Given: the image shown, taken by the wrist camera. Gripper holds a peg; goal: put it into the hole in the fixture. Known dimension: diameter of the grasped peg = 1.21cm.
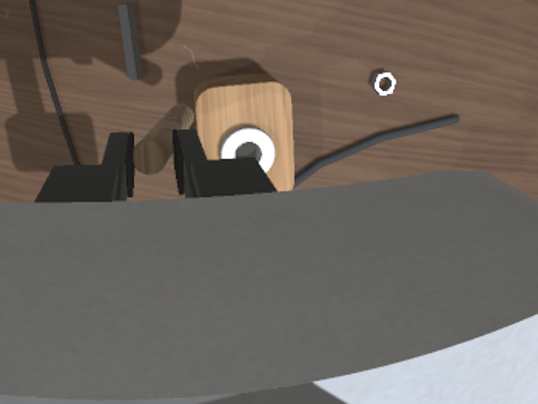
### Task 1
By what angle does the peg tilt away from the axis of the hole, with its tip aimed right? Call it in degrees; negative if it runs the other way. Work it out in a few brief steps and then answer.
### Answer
Tip at [181, 116]
50 mm back along its center line: [157, 146]
If it were straight, that would be at [180, 146]
The difference has a component of 21.9 px left
At about 2.73 px/mm, that's 21.9 / 2.73 = 8.0 mm
Its rear end leans asin(8.0 / 50) = 9° that way, so its tip points right
Final answer: 9
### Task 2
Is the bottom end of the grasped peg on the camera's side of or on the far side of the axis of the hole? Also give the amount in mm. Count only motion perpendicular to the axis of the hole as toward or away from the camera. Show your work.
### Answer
Tip at [181, 116], hole at [248, 154]
Gap along the axis ≈ 10.0 mm
Pushed straight in, it lands at [181, 111]
Its miss has a component of 58.2 px towards the camera
Scale that way ≈ 1.95 px/mm
Offset = 58.2 / 1.95 = 29.8 mm
Final answer: camera's side, 29.8 mm
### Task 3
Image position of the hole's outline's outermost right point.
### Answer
[261, 151]
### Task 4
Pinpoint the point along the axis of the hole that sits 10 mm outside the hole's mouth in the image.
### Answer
[251, 161]
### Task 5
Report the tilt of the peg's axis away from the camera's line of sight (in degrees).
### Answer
16°
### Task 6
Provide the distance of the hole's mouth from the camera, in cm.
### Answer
23.8 cm
